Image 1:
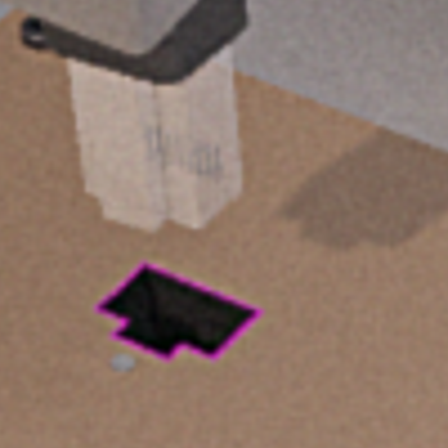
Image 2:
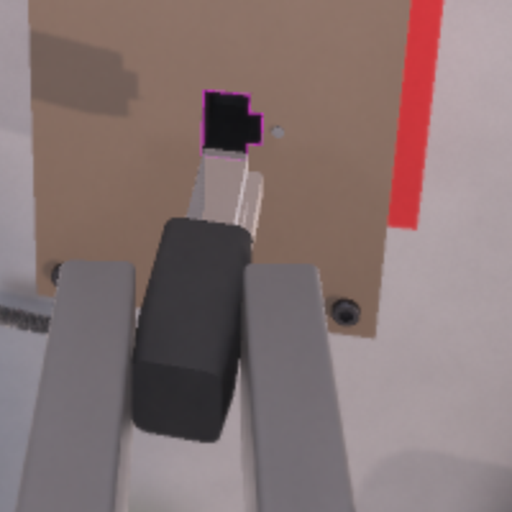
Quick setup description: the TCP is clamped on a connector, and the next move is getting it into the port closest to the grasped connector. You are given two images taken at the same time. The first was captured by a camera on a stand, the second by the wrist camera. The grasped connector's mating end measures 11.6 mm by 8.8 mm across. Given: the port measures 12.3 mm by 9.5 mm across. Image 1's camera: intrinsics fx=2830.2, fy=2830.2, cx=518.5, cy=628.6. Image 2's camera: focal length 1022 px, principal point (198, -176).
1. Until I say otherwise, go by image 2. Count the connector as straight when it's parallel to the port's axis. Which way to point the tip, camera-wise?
Away from the camera.
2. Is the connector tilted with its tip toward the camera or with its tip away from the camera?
It's tilted 5.1° with its tip toward the camera.
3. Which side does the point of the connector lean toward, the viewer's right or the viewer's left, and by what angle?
The viewer's right, 1.9°
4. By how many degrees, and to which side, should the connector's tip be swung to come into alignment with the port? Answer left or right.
1.9 degrees, left
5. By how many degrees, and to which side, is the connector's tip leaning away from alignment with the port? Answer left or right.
1.9 degrees, right
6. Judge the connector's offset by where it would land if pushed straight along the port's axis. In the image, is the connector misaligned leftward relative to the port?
No
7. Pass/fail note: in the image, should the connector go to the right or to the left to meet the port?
To the left
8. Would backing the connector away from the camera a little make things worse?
No
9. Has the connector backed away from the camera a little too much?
No
